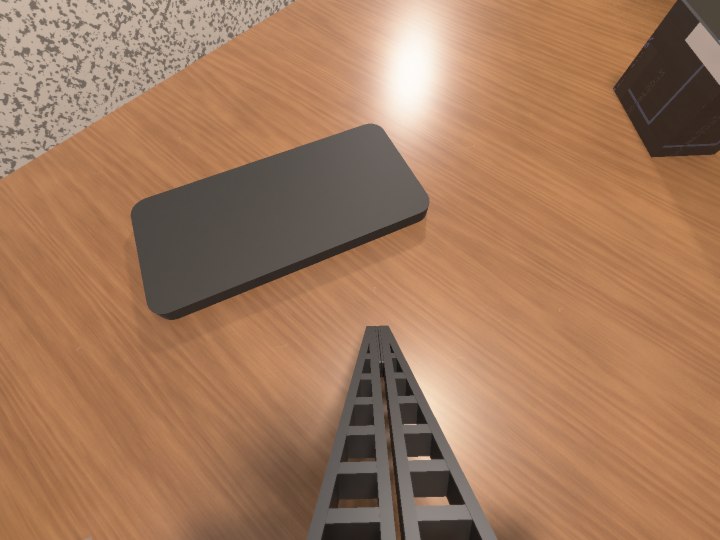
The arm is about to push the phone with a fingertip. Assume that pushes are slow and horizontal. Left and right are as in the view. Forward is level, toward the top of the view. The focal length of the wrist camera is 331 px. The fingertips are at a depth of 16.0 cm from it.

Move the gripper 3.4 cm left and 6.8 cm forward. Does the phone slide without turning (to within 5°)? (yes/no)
no

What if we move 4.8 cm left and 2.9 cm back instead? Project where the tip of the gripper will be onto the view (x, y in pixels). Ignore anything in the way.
(272, 396)
